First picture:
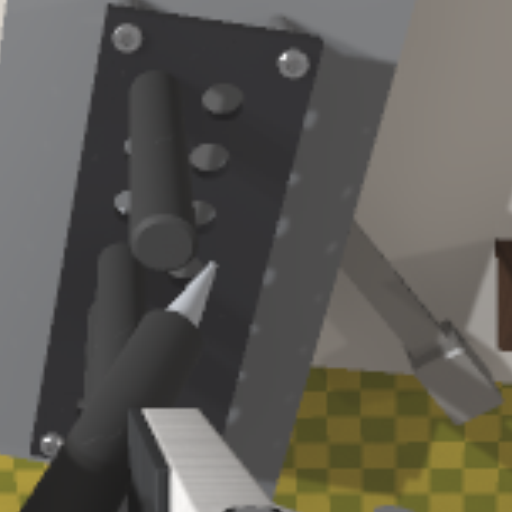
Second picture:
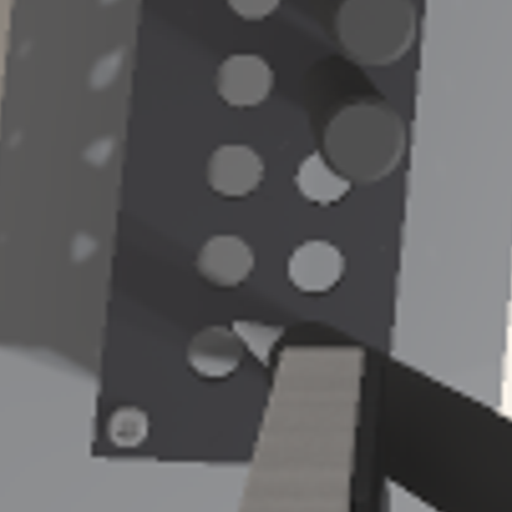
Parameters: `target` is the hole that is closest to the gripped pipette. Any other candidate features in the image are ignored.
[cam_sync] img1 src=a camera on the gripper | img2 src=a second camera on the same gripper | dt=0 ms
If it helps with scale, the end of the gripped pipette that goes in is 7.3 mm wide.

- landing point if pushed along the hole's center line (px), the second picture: (239, 261)
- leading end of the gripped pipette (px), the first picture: (213, 265)
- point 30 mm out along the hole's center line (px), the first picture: (220, 228)

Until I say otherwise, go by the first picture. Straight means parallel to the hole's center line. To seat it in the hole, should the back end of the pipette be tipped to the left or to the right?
right

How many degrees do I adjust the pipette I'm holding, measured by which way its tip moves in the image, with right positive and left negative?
-19.9°
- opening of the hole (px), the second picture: (224, 263)
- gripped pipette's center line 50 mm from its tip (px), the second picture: (389, 415)
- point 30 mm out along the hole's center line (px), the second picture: (222, 305)
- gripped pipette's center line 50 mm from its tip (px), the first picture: (120, 423)
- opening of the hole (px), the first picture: (209, 161)
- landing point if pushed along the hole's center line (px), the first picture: (199, 161)
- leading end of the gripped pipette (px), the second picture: (237, 325)

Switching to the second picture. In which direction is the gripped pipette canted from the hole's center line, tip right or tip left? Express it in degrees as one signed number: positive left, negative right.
+20.2

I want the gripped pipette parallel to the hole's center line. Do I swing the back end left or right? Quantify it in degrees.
left, 20.2°
